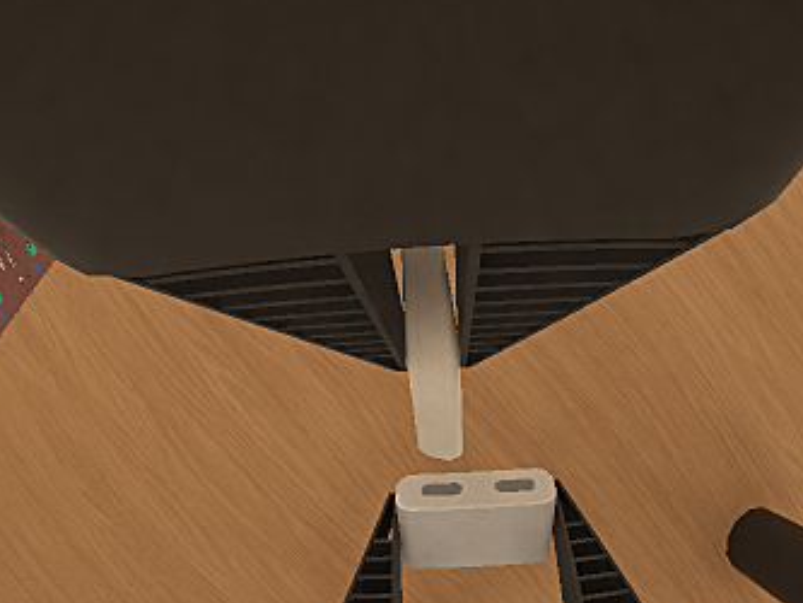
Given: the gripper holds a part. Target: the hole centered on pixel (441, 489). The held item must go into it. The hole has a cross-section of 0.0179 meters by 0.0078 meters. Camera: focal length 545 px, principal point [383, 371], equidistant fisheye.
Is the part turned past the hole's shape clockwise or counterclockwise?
clockwise

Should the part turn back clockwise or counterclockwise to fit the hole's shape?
counterclockwise

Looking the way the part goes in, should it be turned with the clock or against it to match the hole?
Against it

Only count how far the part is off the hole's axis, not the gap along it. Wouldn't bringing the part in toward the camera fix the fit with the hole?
No

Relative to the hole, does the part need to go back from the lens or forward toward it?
Back from the lens, 12.9 mm.

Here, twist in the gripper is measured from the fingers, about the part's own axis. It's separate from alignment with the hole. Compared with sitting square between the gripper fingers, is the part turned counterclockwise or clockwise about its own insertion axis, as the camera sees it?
Clockwise

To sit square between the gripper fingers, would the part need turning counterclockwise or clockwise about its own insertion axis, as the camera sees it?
Counterclockwise

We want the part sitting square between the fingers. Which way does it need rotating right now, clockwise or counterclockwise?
It needs rotating counterclockwise, by 17.3°.

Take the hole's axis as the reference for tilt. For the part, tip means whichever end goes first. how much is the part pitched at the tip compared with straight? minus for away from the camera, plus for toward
-17.8°
